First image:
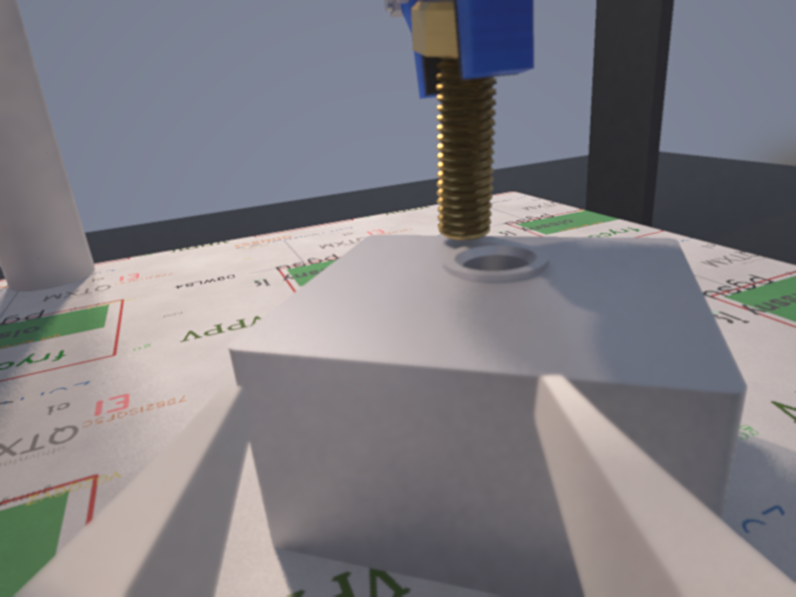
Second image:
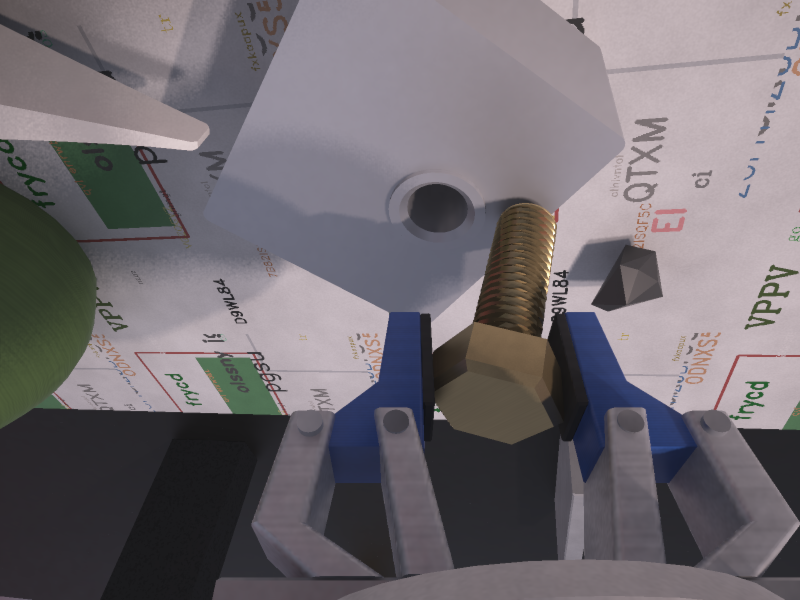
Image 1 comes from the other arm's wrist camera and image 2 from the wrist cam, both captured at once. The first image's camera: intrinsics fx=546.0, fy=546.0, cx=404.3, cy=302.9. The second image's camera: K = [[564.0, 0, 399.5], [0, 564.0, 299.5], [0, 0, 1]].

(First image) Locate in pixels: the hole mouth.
(495, 257)
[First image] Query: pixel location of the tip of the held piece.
(464, 230)
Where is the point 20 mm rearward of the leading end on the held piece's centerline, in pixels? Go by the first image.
(465, 163)
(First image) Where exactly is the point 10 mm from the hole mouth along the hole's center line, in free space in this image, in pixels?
(494, 219)
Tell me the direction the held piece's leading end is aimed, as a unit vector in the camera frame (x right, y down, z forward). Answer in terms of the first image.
[0.04, 0.86, 0.51]
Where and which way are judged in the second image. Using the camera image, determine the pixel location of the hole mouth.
(436, 213)
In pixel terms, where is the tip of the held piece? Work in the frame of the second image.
(526, 225)
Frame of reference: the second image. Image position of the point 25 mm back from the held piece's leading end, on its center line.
(514, 290)
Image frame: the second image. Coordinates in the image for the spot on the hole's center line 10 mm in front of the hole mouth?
(433, 237)
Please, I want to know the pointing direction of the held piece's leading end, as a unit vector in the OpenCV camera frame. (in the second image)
[0.27, -0.71, 0.65]
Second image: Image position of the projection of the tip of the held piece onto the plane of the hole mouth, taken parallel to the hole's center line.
(526, 222)
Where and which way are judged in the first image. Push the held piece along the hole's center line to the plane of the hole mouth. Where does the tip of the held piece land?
(464, 234)
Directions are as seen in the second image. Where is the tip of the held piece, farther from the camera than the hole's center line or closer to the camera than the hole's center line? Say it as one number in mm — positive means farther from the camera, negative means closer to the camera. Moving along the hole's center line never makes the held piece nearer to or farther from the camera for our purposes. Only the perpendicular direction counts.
2.2
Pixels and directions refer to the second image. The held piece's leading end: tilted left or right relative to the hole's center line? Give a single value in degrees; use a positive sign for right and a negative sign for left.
8
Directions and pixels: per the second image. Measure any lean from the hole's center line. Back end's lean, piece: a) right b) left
b
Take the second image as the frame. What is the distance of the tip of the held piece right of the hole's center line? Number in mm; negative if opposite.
24.4
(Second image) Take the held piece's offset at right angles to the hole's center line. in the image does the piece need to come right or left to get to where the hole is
left
